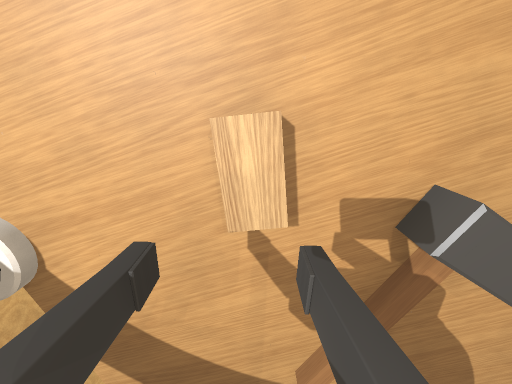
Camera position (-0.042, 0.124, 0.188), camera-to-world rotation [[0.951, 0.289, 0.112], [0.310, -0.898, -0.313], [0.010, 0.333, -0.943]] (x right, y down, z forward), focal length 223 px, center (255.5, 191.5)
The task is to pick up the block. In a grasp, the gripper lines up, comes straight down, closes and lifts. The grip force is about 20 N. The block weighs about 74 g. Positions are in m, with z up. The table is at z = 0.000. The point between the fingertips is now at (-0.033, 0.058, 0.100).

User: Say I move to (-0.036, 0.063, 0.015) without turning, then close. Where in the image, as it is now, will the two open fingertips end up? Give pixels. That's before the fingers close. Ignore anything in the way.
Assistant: (197, 190) and (277, 192)

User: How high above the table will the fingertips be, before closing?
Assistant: 0.015 m

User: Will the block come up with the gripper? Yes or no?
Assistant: No

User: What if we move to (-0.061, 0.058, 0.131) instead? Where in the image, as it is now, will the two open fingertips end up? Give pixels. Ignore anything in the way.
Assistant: (31, 298) and (236, 302)

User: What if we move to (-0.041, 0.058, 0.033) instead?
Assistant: (183, 202) and (271, 204)
